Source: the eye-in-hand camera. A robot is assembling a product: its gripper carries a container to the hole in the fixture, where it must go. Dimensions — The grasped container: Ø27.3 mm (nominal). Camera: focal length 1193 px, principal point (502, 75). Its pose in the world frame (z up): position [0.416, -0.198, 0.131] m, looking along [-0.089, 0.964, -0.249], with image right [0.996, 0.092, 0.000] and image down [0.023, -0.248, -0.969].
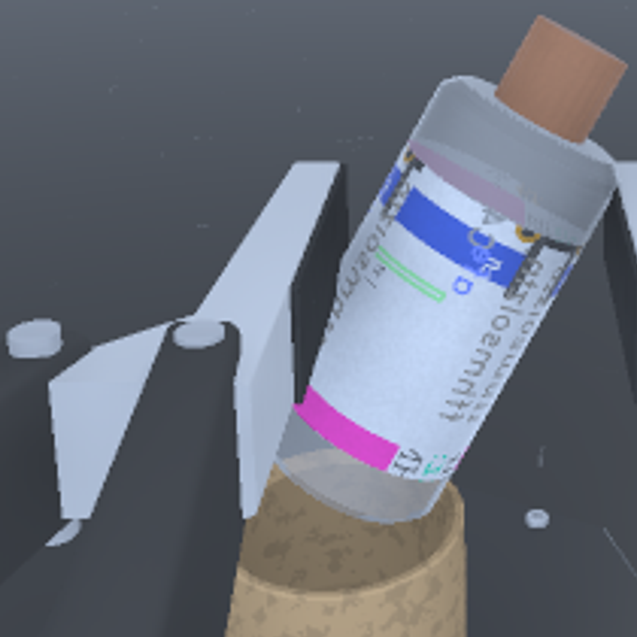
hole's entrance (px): (339, 514)
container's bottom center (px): (340, 466)
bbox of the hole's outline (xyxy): [232, 455, 445, 583]
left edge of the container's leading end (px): (264, 433)
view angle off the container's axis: 65°
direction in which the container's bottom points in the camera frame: [-0.49, 0.87, 0.10]
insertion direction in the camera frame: [0.00, 0.97, 0.25]
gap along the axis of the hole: 6 mm
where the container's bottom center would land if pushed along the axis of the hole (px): (342, 504)
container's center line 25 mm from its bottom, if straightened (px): (334, 298)
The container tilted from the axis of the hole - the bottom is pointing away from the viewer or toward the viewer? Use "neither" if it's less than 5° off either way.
neither
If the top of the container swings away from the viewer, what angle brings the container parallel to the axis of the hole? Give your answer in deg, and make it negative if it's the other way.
-3
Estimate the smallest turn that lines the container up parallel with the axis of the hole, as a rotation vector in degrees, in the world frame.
[10, -29, 0]
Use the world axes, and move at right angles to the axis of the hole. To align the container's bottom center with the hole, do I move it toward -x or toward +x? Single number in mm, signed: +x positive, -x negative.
0
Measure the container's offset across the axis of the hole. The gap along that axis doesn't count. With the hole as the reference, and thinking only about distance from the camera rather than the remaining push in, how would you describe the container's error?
Further from the camera than the target
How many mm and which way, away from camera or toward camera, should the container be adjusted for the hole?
2 mm toward the camera.
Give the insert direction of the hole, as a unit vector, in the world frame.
[0.00, 0.00, -1.00]
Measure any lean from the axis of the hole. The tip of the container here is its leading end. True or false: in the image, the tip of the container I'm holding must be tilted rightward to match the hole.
True
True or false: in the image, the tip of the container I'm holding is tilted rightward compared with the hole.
False
